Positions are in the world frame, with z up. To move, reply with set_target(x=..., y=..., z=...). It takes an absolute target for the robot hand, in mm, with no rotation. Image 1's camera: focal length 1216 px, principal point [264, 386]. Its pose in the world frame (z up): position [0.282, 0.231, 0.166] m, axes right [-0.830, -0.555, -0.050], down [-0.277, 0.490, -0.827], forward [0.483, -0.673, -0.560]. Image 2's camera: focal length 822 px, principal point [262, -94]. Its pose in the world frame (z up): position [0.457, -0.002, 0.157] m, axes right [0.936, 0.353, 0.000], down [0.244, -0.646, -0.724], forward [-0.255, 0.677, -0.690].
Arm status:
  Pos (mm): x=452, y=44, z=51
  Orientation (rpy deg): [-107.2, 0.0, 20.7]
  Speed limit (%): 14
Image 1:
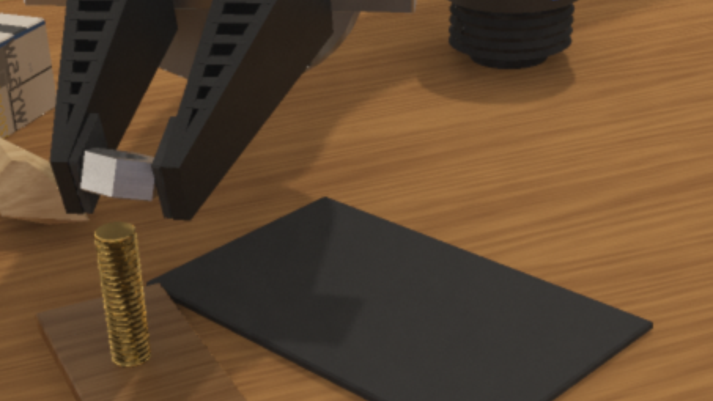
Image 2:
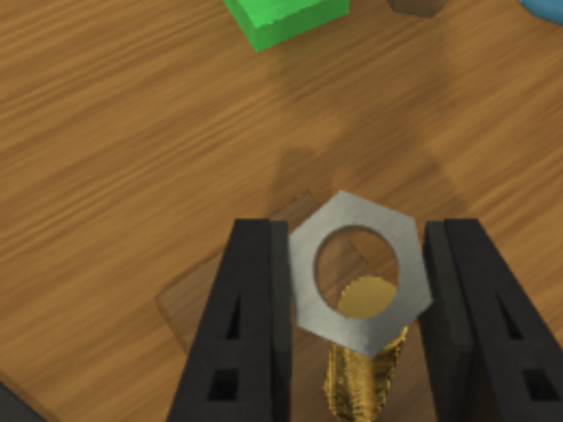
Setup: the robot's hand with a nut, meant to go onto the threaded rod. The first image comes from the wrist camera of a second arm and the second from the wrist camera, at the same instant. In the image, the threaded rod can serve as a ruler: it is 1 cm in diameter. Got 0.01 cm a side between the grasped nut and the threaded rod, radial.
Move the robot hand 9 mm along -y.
set_target(x=452, y=35, z=51)
